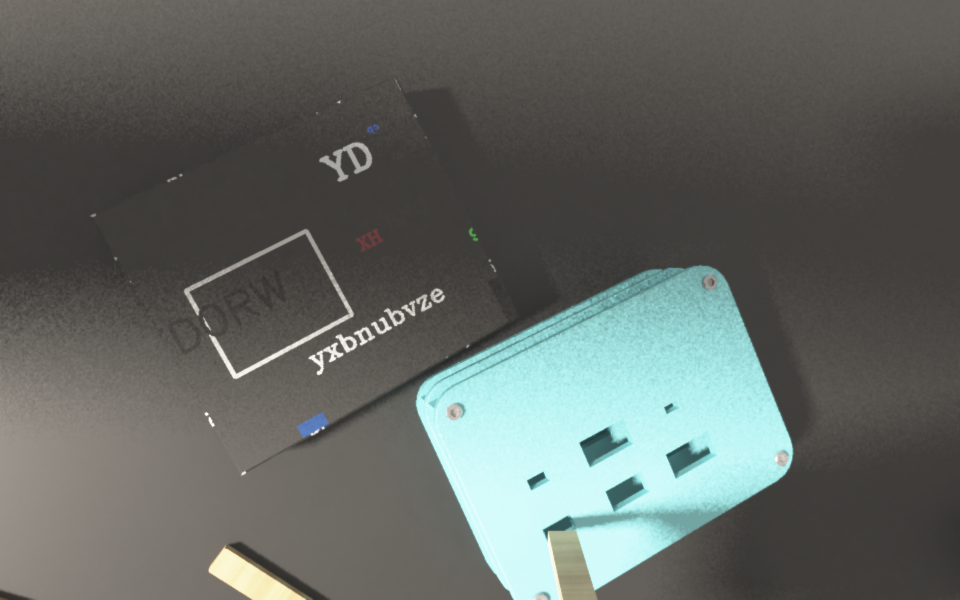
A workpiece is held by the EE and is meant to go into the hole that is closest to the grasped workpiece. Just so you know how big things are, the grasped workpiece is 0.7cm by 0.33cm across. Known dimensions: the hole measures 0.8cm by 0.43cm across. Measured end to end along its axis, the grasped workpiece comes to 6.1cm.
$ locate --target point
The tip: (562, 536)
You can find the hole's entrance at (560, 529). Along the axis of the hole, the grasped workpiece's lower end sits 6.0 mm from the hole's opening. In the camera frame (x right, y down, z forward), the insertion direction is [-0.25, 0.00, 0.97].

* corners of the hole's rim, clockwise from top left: (543, 530), (570, 514), (577, 529), (550, 544)
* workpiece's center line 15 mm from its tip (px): (570, 567)
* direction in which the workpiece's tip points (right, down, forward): [-0.01, -0.14, 0.99]
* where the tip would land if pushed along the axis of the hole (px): (553, 529)

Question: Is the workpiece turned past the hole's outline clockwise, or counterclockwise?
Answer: clockwise

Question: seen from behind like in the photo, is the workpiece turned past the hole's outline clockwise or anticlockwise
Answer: clockwise

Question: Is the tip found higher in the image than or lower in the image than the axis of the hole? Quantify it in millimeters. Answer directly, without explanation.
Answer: 0 mm

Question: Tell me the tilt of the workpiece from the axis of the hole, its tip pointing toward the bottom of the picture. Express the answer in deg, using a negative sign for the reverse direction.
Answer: -8

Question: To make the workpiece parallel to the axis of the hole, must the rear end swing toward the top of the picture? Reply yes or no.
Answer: yes
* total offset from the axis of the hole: 2 mm
